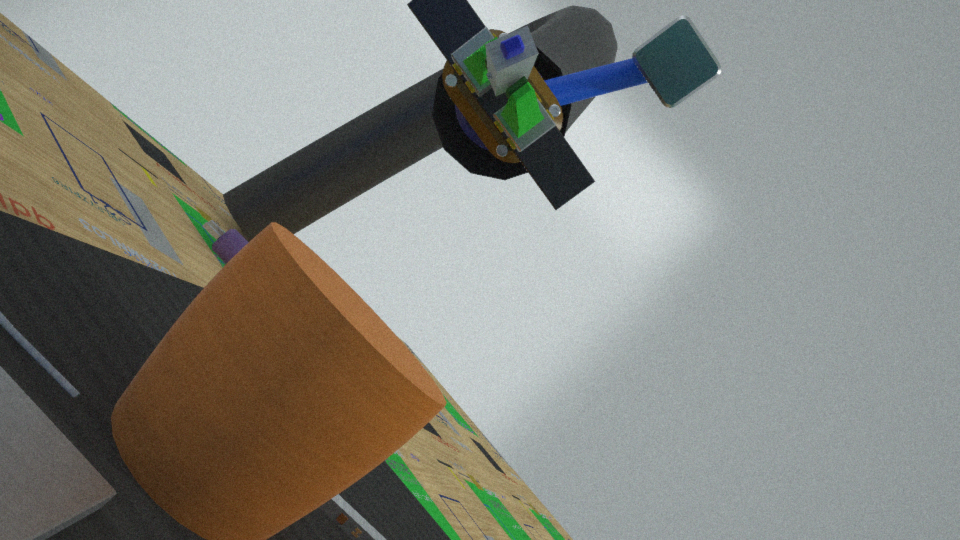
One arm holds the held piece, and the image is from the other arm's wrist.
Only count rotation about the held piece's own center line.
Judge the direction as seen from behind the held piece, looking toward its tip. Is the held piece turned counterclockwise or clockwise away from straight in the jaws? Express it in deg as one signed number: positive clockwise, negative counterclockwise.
-13.8
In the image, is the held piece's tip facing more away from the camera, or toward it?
Toward
